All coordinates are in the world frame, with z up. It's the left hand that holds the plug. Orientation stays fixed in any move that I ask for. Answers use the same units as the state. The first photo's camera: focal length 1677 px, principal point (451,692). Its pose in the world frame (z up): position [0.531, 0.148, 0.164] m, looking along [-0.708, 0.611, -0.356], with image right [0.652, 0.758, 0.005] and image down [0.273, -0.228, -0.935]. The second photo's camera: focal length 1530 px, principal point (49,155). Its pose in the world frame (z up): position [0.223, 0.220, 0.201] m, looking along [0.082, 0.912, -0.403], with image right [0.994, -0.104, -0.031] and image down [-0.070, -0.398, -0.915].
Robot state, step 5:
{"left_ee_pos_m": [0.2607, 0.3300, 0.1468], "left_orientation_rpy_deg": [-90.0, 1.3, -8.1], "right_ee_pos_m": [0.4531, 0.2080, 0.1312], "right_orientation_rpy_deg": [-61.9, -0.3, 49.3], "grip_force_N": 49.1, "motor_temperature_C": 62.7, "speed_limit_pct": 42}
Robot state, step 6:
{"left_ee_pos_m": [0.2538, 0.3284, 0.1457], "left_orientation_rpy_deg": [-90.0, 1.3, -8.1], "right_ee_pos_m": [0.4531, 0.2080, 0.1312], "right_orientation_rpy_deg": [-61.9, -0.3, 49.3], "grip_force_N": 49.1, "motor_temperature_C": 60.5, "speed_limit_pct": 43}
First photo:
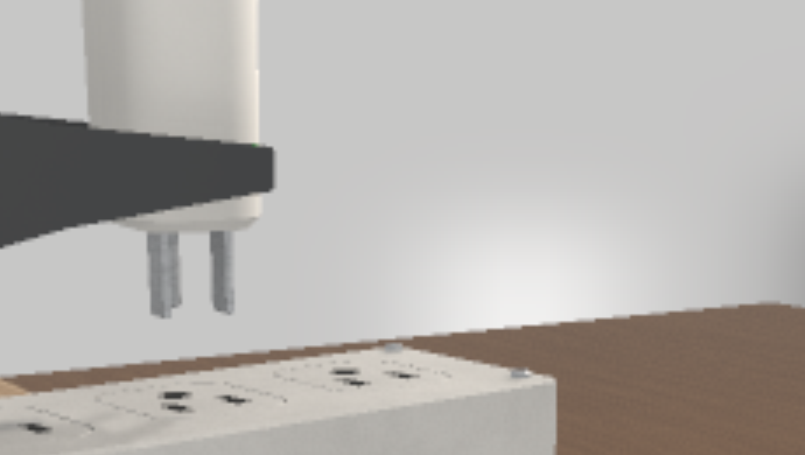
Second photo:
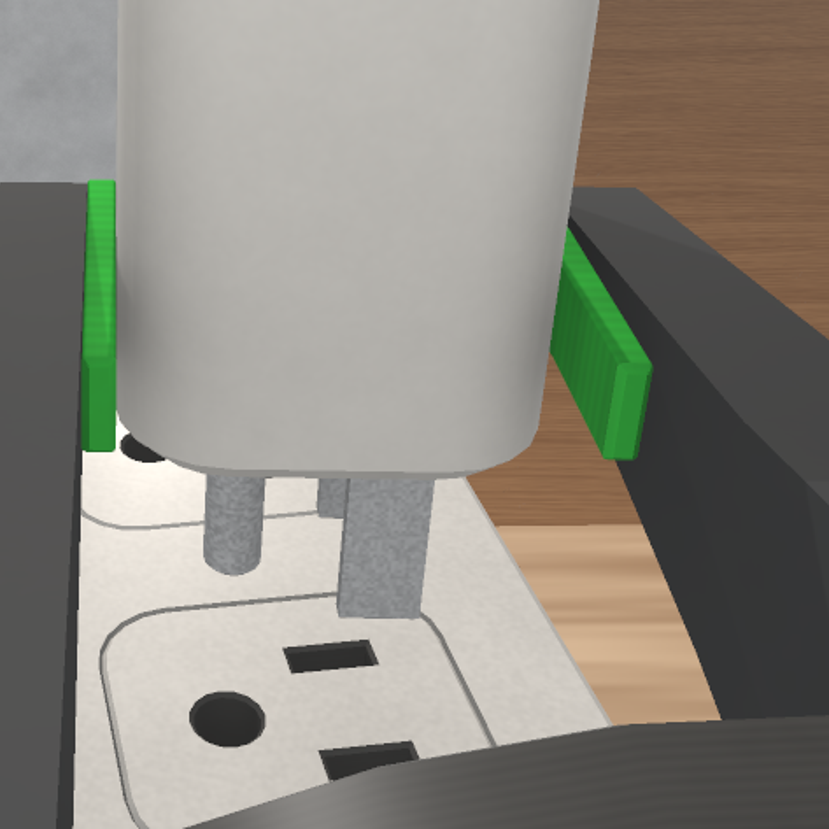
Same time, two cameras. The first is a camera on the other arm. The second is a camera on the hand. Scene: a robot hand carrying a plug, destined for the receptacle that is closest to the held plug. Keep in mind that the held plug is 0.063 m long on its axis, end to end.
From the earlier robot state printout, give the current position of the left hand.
[0.2538, 0.3284, 0.1457]
